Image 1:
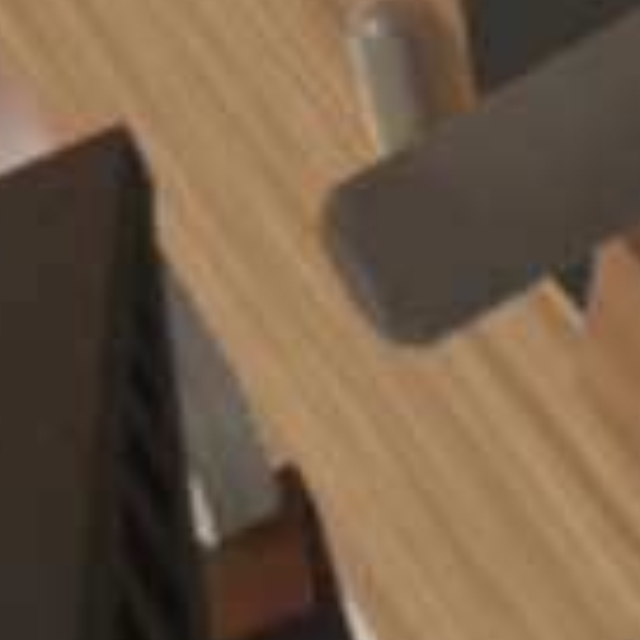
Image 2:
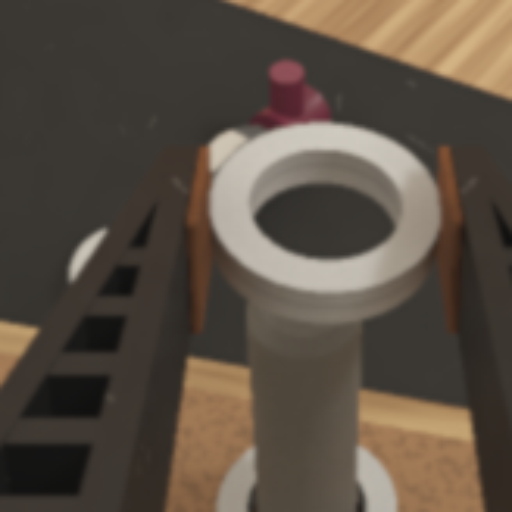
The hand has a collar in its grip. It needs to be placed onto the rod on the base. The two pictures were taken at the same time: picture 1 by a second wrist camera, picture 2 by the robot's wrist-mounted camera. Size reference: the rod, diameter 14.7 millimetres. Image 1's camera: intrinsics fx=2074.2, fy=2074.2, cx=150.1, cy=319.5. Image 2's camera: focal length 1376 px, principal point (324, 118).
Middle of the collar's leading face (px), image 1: (193, 354)
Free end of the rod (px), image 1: (355, 282)
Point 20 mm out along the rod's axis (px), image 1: (133, 411)
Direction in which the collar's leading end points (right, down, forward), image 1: [0.88, -0.46, 0.13]
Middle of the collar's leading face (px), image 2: (323, 235)
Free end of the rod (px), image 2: (303, 302)
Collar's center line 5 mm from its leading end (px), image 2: (325, 206)
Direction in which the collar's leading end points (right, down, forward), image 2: [-0.05, 0.73, 0.68]
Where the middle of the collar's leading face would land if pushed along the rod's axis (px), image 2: (323, 313)
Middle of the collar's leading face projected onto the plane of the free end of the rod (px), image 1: (351, 262)

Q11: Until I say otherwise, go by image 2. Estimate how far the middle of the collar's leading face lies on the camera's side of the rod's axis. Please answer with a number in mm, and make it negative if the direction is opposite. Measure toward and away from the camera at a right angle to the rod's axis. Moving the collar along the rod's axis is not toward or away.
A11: 1.8

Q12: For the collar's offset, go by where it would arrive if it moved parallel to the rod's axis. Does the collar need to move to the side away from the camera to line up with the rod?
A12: Yes

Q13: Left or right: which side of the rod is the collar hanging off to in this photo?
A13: right

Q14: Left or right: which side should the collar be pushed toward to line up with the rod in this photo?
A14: left

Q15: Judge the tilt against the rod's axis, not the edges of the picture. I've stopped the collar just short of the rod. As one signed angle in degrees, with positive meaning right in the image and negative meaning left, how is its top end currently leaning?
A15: 3°

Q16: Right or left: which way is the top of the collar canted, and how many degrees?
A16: Right, 3 degrees

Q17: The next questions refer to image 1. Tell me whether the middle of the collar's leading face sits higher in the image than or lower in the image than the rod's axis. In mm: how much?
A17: 1.4 mm higher

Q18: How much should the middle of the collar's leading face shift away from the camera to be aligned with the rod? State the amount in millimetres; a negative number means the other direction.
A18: 2.7

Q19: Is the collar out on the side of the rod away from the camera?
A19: No
